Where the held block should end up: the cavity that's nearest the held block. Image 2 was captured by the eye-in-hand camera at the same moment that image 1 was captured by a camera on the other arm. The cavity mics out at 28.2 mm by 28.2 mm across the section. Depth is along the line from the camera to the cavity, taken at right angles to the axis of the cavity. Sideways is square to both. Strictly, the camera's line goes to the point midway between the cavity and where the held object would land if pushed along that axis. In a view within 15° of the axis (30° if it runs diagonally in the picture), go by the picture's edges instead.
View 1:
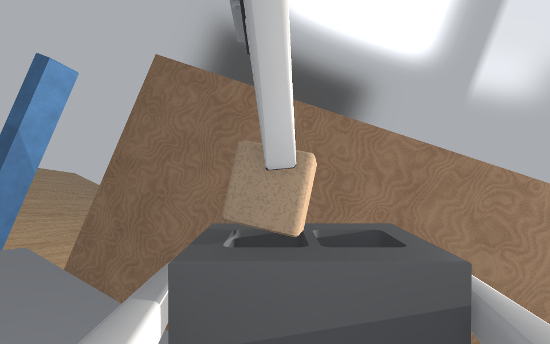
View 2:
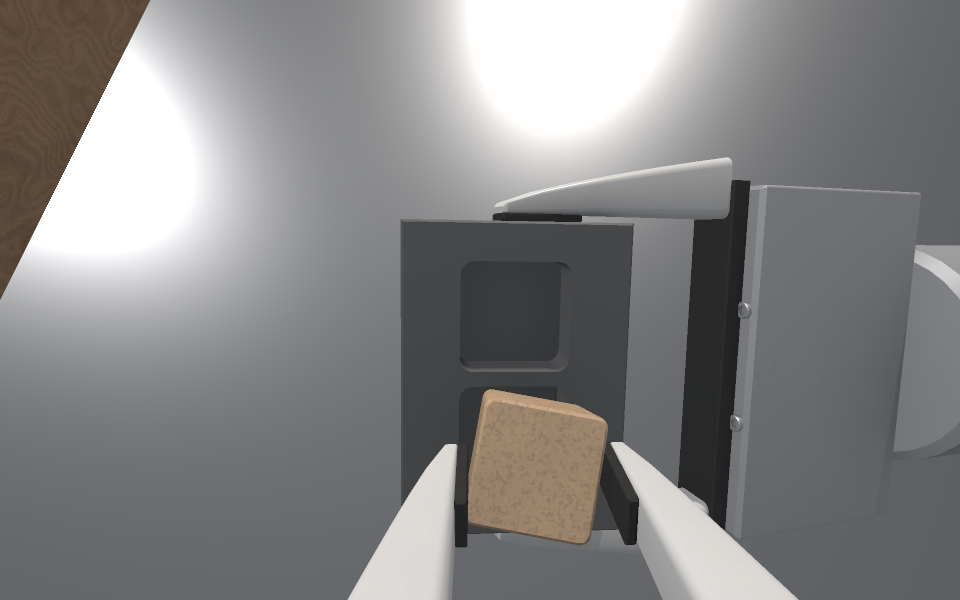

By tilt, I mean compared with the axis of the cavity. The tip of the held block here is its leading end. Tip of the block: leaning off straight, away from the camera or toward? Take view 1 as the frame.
Toward
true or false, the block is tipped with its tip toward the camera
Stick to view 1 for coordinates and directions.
true
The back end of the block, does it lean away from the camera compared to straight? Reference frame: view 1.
Yes
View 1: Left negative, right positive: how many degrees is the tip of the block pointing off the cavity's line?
-12°
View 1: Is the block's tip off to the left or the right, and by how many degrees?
The left, 12°
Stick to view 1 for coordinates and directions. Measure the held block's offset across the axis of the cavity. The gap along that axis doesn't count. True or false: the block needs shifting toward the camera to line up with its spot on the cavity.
False
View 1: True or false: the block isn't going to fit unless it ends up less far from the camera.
False
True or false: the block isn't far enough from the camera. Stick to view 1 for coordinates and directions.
True
